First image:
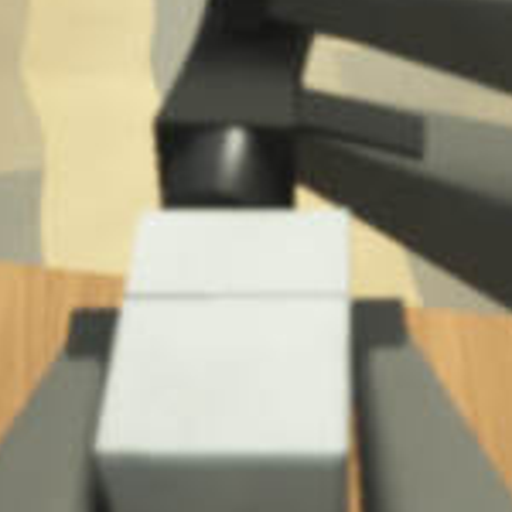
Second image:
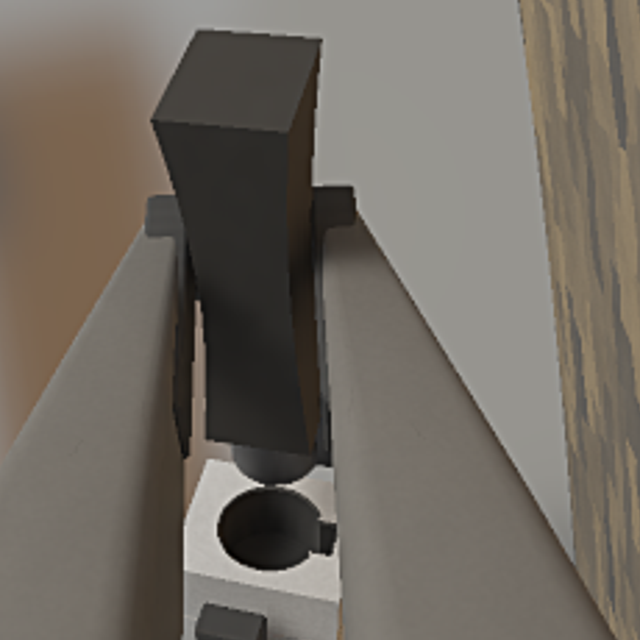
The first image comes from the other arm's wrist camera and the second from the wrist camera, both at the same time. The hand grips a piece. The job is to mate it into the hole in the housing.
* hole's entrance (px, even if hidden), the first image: x=251, y=305
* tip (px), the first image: x=211, y=235
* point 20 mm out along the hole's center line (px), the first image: x=261, y=190
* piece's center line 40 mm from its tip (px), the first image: x=256, y=37
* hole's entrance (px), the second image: x=270, y=527
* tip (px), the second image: x=277, y=450
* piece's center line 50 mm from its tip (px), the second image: x=248, y=170
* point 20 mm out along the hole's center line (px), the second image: x=268, y=437
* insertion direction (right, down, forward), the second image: [-0.01, 0.78, 0.63]
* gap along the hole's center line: 0.0115 m
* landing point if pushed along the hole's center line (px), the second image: x=277, y=500
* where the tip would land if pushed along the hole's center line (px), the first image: x=202, y=304
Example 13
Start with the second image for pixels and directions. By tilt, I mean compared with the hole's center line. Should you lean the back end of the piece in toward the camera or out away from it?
away
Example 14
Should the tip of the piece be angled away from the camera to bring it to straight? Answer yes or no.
no
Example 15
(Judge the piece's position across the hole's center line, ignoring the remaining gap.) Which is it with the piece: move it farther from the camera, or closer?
Move it closer to the camera, 4.8 mm.
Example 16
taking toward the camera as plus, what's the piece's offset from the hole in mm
-4.8 mm
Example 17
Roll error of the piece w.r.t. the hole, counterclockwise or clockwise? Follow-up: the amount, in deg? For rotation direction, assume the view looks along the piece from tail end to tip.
counterclockwise, 1°
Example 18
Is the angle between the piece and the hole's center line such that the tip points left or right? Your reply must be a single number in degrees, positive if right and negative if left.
+3
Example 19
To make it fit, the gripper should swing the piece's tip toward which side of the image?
Left
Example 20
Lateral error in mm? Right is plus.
1.1 mm
